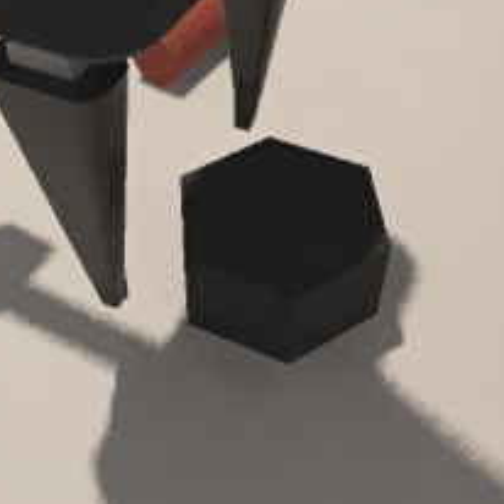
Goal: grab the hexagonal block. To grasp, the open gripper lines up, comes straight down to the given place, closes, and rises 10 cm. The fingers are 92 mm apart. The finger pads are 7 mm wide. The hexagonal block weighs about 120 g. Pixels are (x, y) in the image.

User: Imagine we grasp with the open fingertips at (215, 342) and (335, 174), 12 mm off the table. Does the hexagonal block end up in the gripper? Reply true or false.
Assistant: true
